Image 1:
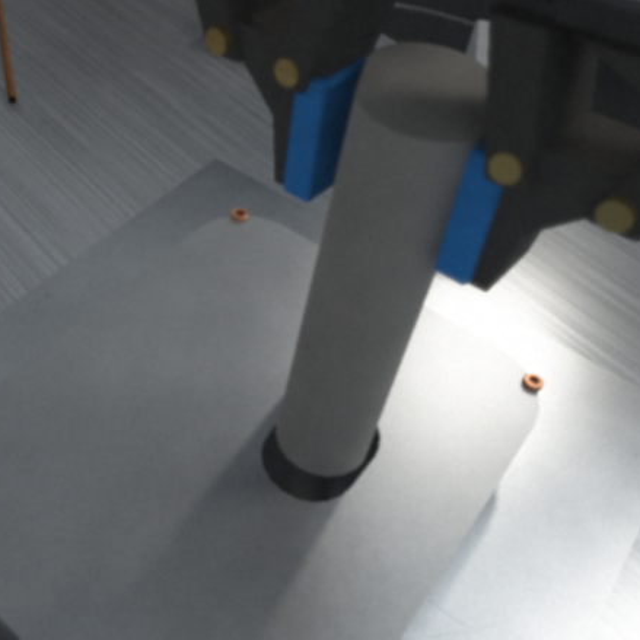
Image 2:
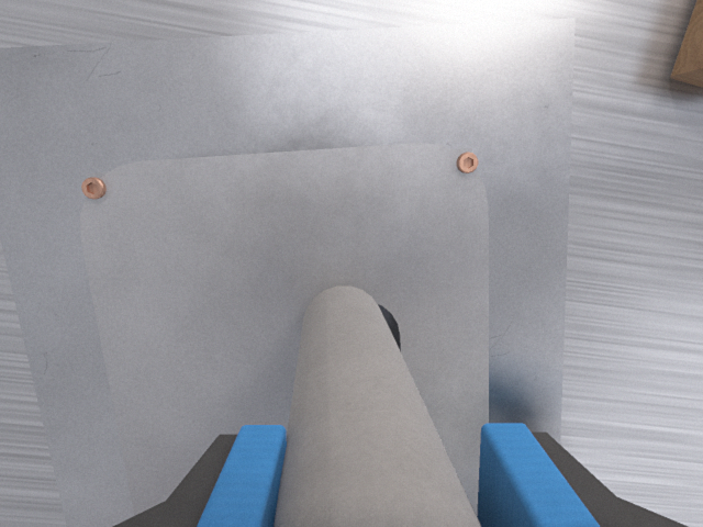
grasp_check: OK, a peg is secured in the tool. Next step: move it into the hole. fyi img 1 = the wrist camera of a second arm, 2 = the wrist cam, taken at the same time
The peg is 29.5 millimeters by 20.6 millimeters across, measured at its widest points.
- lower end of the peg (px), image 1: (326, 420)
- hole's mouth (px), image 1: (321, 444)
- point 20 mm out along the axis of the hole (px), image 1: (337, 390)
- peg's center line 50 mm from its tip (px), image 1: (376, 257)
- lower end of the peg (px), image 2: (350, 339)
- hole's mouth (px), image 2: (360, 355)
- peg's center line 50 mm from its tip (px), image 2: (370, 447)
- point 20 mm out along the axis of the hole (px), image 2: (368, 391)
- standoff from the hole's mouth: 1.1 mm
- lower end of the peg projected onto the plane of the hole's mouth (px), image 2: (350, 337)
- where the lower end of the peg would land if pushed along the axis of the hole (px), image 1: (325, 423)

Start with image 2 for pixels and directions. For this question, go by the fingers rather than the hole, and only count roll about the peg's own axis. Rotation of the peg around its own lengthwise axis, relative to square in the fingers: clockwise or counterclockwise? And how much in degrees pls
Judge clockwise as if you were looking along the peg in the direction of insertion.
counterclockwise, 25 degrees

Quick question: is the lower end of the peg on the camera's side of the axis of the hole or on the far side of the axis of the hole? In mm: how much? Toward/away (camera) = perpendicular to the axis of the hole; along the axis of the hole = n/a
camera's side, 5.5 mm

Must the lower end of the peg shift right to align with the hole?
yes

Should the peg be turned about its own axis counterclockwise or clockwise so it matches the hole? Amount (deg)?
clockwise, 22 degrees

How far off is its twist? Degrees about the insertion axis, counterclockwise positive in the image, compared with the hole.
+22

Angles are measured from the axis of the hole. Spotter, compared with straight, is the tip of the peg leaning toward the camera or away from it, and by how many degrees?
Away from the camera, 2°

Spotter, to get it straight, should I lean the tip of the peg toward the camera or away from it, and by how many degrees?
Toward the camera, 2°

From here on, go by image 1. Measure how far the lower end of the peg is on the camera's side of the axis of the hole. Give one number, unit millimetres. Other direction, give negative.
-5.8

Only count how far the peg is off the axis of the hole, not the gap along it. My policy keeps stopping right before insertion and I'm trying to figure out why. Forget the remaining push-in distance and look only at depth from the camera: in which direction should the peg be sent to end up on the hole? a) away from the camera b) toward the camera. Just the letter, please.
b
